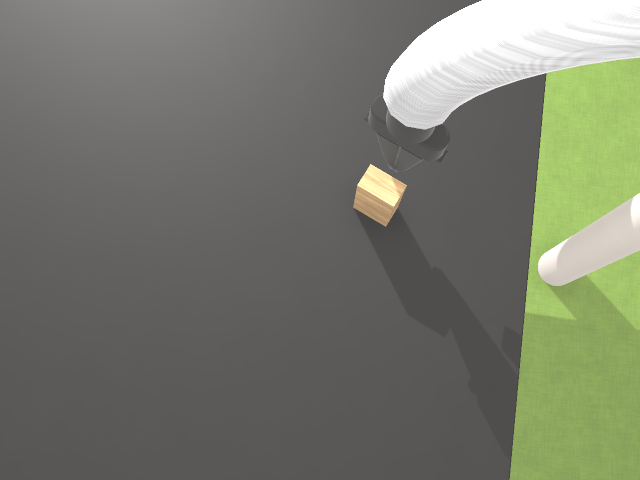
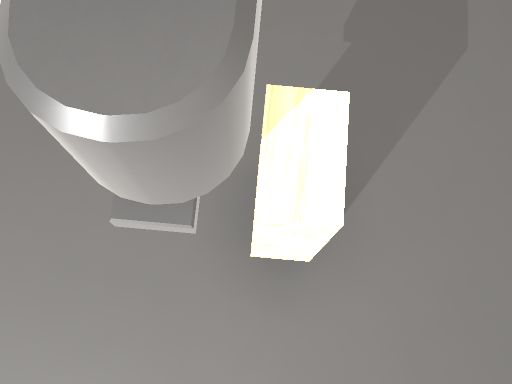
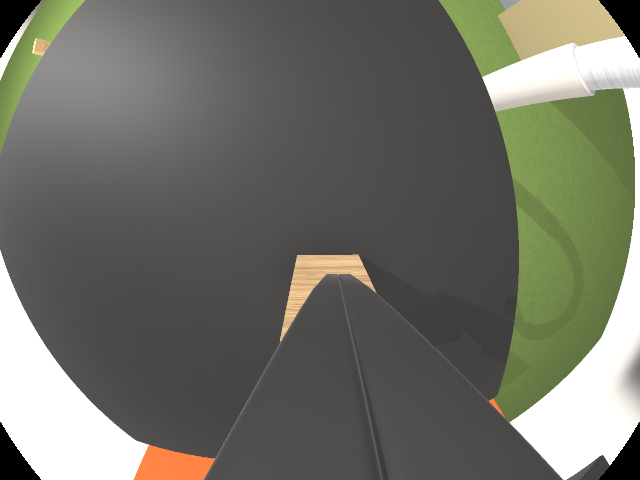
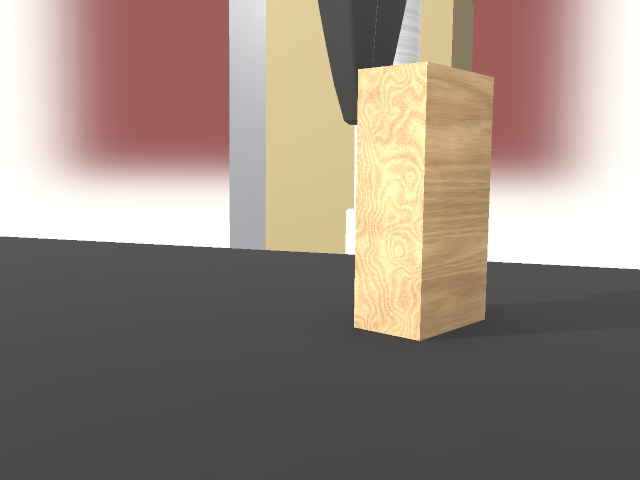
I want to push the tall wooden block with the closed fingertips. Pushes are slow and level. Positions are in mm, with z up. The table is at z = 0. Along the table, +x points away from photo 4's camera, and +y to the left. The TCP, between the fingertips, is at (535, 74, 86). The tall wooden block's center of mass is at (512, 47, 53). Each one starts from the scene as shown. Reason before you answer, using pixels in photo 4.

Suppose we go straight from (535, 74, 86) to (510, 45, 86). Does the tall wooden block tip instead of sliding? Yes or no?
Center of mass: (424, 200)
Path: (360, 124) to (434, 121)
The push is 86 mm up, and the edge of the base is 16 mm past the center of mass.
Tipping takes table friction over about 0.2, and most tables have more.
Answer: Yes

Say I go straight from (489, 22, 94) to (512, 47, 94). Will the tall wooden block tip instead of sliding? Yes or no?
Center of mass: (424, 200)
Path: (503, 96) to (428, 101)
The push is 94 mm up, and the edge of the base is 16 mm past the center of mass.
Tipping takes table friction over about 0.2, and most tables have more.
Answer: Yes

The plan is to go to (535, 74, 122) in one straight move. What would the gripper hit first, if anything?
Path of the gripper's tip: (360, 124) to (361, 43)
Height above the table: 86 mm to 122 mm
Nothing is in the way.
Answer: Nothing

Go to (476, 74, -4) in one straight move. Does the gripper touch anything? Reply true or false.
Path of the gripper's tip: (360, 124) to (365, 353)
Height above the table: 86 mm to -4 mm
After 28 mm, a finger hits the tall wooden block at (358, 69).
Answer: true

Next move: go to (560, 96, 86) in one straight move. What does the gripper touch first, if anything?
Path of the gripper's tip: (360, 124) to (311, 127)
Height above the table: 86 mm to 86 mm
Nothing is in the way.
Answer: Nothing
